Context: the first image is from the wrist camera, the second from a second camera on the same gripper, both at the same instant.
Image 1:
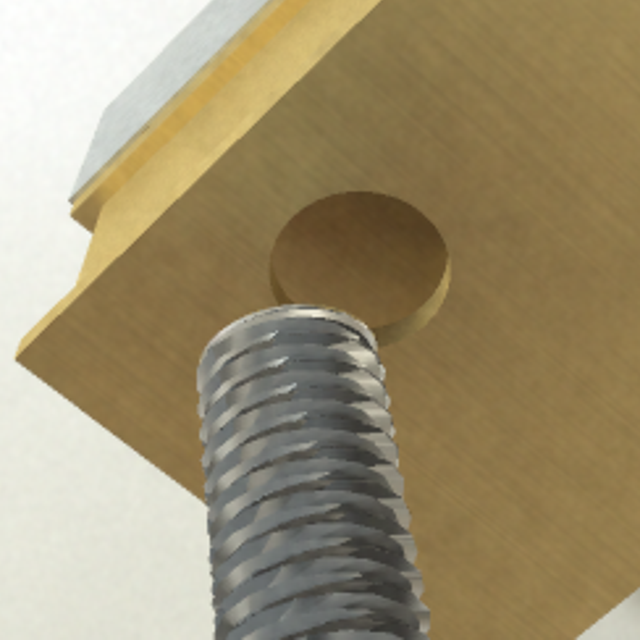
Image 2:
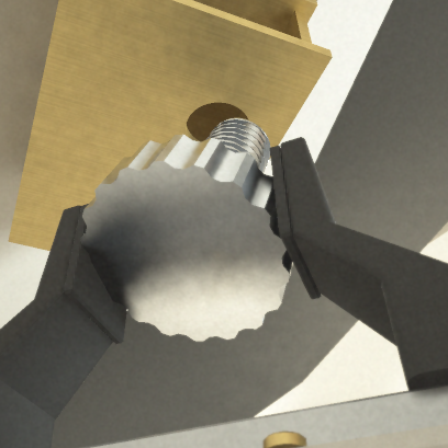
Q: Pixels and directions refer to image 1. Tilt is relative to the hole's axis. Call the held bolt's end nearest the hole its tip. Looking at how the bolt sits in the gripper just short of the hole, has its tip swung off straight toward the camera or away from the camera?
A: Its tip has swung 19° toward the camera.
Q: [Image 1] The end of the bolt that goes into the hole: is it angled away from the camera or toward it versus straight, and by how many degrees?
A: Toward the camera, 19°
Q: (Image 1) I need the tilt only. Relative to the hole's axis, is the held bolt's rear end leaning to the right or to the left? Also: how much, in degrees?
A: right, 9 degrees
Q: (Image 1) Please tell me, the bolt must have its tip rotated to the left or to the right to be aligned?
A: To the right.
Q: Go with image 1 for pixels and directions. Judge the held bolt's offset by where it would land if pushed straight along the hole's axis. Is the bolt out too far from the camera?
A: Yes
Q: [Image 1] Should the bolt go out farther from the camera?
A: No
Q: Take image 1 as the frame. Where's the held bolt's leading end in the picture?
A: (288, 357)
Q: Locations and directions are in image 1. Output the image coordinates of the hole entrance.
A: (359, 271)
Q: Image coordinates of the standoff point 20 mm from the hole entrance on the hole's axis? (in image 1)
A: (359, 414)
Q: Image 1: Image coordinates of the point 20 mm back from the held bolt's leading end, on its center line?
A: (317, 590)
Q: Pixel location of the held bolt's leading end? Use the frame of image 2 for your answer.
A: (239, 146)
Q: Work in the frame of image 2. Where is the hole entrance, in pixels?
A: (217, 128)
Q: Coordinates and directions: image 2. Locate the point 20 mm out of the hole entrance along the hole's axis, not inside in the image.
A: (218, 181)
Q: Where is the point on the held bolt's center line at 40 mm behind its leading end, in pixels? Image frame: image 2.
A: (193, 235)
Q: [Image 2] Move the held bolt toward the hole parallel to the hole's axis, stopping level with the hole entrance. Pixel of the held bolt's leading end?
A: (238, 118)
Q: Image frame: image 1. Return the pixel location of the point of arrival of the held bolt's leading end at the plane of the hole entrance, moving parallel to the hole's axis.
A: (294, 282)
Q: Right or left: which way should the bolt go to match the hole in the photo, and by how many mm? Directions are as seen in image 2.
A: Left, 5 mm
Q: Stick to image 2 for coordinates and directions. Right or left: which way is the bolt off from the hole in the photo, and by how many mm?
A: Right, 5 mm
